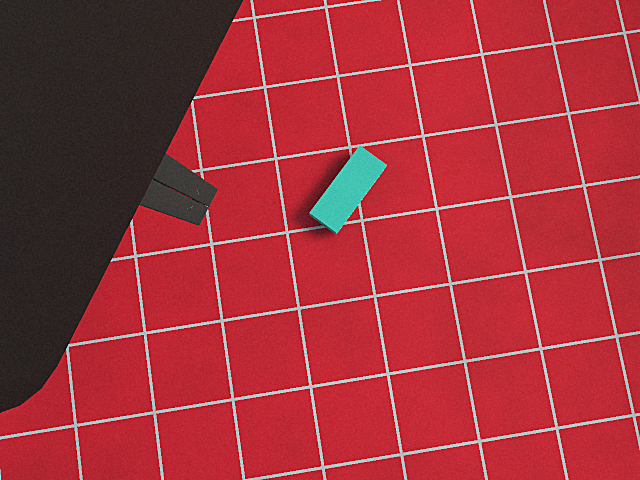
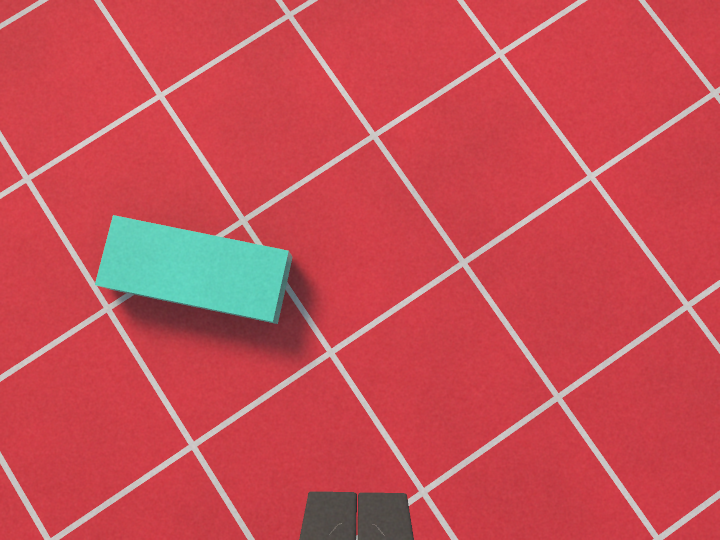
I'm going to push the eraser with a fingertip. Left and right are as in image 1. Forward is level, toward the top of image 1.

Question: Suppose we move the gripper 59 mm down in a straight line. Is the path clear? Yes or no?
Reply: Yes
